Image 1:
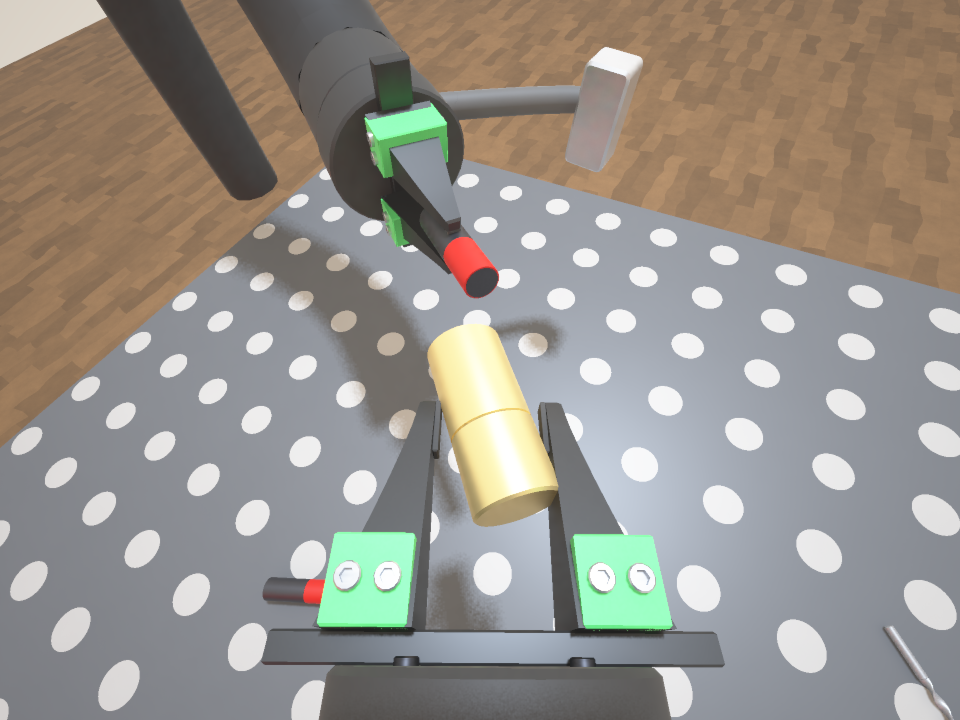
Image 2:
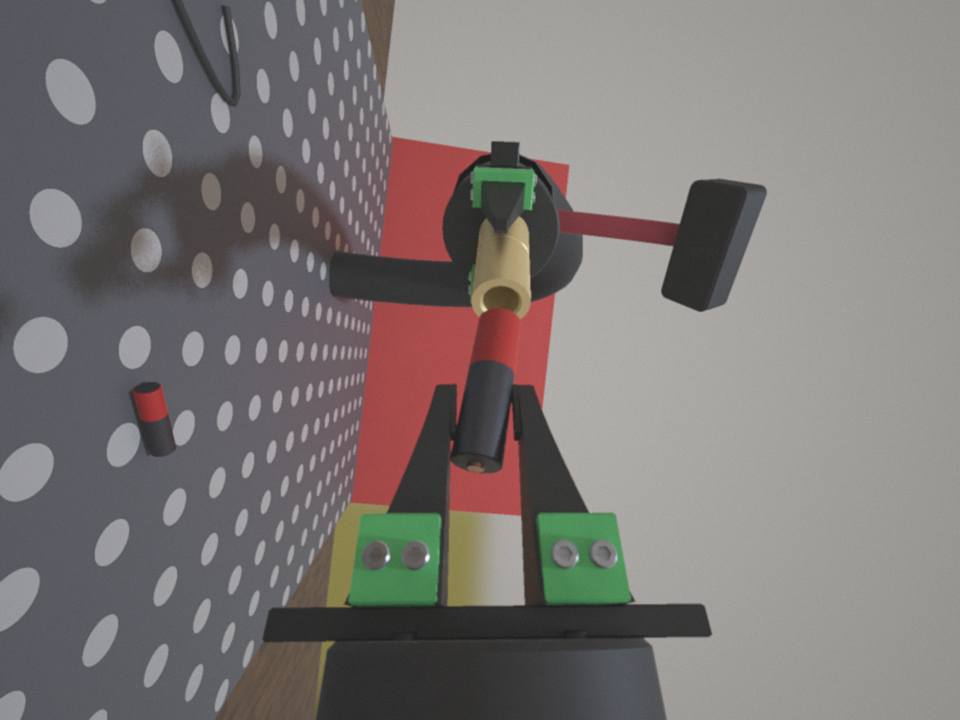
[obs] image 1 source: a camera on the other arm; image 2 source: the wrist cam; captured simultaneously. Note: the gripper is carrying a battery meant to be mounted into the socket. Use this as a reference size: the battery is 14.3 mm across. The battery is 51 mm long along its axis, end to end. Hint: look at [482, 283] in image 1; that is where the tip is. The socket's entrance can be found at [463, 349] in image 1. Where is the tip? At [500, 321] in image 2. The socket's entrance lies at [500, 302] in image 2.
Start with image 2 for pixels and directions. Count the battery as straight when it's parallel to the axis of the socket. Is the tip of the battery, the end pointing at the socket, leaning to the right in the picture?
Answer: Yes
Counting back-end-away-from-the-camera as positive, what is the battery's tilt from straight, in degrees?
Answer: 8 degrees
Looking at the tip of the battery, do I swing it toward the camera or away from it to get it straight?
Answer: Away
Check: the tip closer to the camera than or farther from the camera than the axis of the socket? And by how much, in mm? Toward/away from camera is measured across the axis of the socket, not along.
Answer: Closer, 14.6 mm
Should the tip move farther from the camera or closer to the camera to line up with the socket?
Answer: Farther
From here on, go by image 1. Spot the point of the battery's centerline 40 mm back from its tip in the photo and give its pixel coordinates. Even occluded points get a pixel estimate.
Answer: [443, 229]
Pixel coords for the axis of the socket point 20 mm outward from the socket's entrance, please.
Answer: [448, 305]
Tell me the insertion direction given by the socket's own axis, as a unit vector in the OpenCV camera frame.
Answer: [0.29, 0.78, -0.56]
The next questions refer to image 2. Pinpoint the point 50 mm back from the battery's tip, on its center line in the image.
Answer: [476, 464]
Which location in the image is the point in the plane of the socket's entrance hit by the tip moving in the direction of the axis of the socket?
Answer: [502, 272]
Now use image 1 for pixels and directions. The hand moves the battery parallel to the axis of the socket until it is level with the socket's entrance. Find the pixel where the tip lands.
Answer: [506, 339]
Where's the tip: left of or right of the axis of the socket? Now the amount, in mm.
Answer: Right, 14.1 mm
